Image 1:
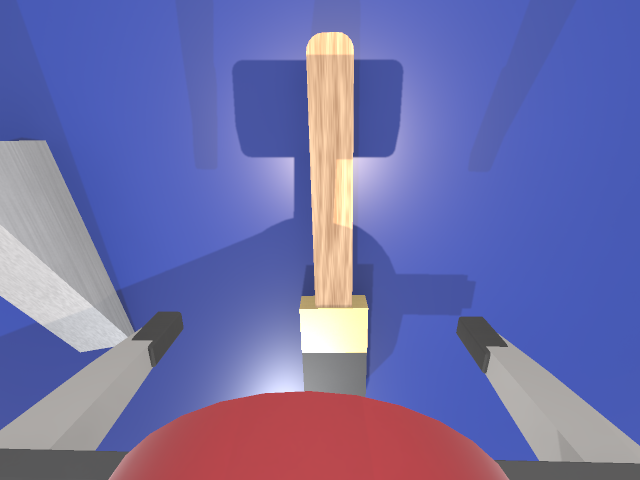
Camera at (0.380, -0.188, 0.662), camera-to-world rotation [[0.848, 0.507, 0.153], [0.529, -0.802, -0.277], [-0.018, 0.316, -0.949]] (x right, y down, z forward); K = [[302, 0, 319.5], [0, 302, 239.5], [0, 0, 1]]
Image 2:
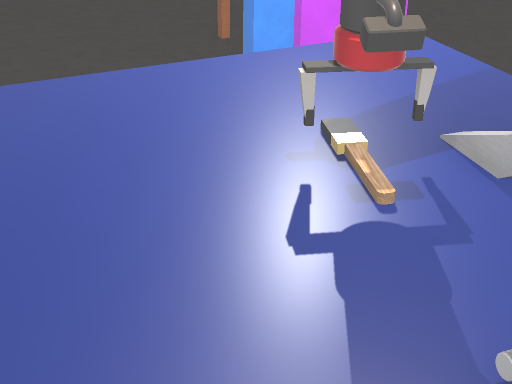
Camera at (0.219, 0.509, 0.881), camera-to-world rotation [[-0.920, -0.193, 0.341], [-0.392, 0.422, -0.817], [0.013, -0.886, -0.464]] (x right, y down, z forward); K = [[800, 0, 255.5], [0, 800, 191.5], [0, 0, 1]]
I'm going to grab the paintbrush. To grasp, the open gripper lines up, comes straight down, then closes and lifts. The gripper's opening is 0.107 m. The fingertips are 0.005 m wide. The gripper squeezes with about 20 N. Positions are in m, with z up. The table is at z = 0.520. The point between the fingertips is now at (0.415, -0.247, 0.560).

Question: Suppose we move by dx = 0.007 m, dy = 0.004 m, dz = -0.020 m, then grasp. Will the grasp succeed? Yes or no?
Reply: No
